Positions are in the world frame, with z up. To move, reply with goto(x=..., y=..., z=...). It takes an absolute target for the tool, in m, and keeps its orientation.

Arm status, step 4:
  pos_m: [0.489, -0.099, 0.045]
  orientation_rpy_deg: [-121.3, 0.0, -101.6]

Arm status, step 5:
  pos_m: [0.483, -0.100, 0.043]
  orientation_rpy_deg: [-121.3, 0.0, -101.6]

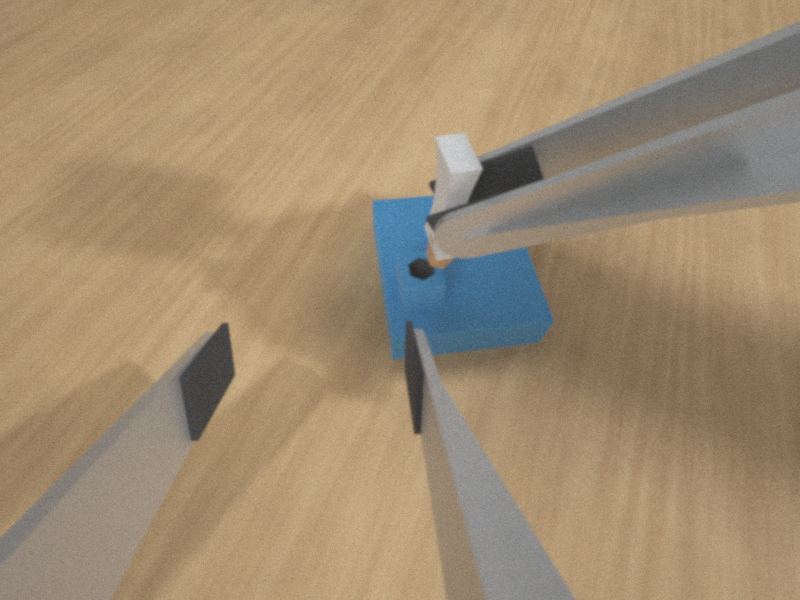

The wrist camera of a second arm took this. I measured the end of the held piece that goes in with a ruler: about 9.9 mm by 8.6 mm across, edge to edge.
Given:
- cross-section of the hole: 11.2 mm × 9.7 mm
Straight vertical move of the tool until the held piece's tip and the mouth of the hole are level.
goto(x=0.483, y=-0.100, z=0.038)
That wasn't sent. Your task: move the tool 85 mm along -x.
goto(x=0.398, y=-0.100, z=0.043)
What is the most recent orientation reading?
[-121.3, 0.0, -101.6]
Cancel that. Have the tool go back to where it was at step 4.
goto(x=0.489, y=-0.099, z=0.045)
